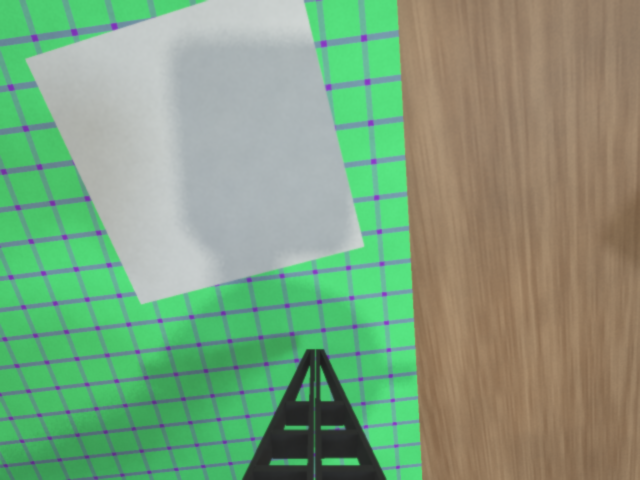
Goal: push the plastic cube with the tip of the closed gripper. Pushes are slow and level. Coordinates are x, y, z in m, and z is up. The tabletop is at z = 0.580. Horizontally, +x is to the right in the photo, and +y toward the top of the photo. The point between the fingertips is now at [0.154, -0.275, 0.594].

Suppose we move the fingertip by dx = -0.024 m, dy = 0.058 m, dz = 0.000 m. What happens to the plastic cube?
It slides, and turns clockwise by about 15° (seen from above).
